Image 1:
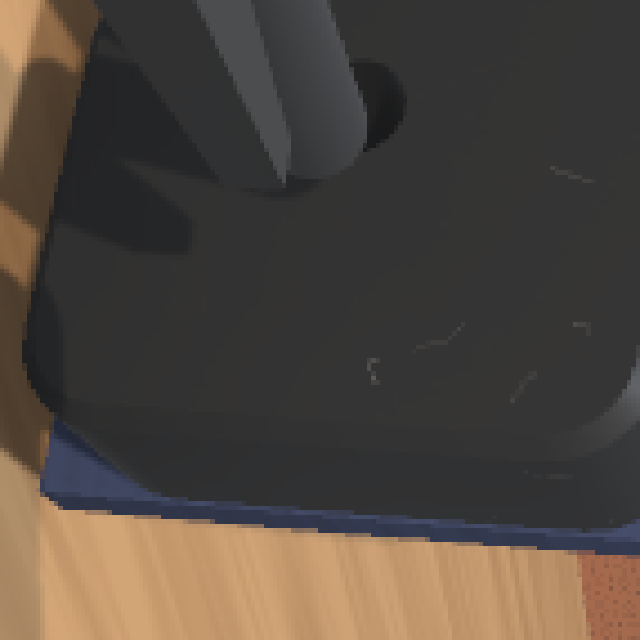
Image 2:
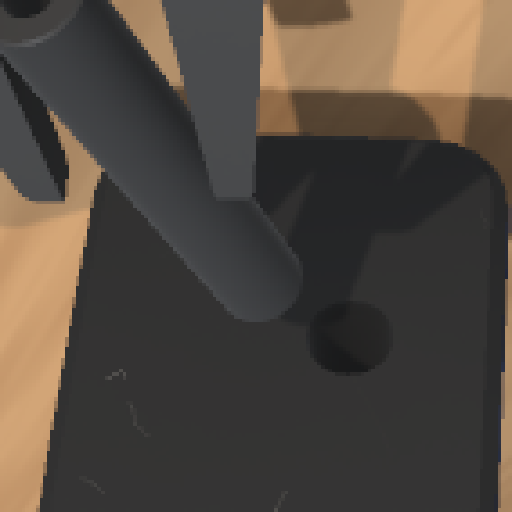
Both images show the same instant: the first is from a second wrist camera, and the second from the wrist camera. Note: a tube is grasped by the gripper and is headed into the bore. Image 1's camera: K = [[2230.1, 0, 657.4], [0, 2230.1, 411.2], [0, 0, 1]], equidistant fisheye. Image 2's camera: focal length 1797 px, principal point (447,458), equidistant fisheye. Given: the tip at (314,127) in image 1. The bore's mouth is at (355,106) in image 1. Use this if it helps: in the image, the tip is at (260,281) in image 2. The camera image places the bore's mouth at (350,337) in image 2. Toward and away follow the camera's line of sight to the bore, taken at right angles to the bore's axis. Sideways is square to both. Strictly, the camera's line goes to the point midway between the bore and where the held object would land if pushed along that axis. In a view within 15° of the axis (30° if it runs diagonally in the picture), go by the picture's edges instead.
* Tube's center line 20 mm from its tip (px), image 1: (283,56)

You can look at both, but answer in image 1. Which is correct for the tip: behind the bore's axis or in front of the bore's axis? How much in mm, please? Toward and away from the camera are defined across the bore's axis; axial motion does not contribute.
7.3 mm in front

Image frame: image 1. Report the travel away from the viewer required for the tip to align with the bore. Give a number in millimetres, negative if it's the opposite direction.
7.3
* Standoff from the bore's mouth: 12.5 mm
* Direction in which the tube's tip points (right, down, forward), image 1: [-0.04, 0.13, 0.99]

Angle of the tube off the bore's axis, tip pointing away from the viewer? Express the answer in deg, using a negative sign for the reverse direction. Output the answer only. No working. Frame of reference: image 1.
16
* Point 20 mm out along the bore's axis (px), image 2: (340,229)
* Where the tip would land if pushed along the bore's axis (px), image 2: (271,346)
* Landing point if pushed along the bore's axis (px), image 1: (356,192)

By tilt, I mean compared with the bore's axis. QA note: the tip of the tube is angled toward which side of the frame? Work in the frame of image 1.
Left

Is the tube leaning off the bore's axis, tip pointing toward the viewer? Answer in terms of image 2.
No

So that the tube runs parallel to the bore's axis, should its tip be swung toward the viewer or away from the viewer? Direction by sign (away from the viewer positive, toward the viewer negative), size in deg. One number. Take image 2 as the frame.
-9
